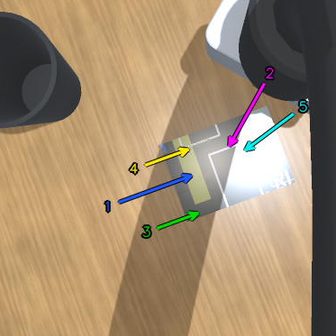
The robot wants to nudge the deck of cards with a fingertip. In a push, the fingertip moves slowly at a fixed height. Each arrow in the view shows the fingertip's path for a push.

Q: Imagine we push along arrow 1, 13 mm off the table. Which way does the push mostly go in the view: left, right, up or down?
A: right

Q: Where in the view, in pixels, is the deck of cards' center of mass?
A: (226, 163)

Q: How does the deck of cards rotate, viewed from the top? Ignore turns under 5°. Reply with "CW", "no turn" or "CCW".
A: no turn
